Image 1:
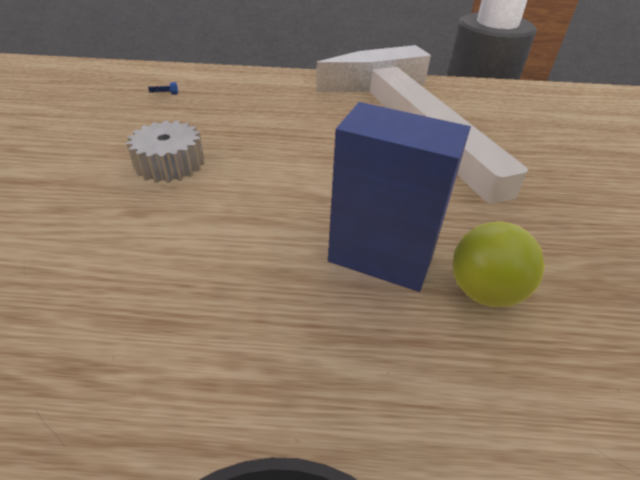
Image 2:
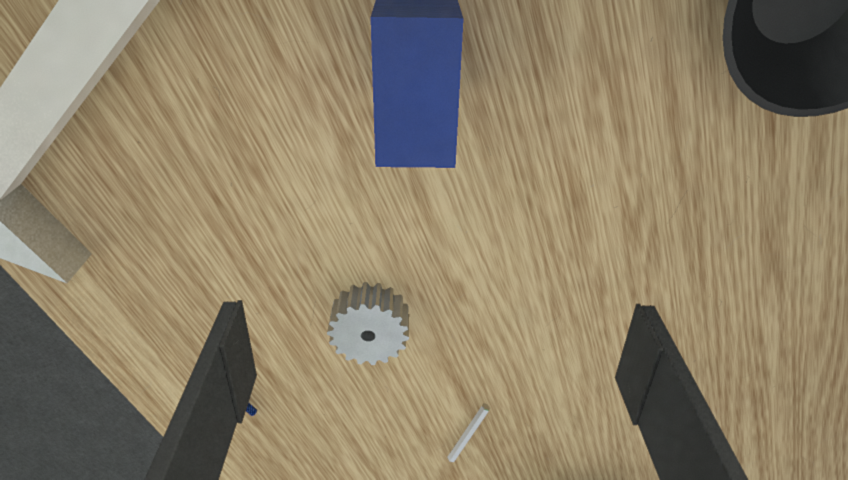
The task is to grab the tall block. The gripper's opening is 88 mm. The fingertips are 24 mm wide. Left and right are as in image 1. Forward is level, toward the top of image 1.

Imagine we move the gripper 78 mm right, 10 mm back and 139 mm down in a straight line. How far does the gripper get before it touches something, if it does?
All the way
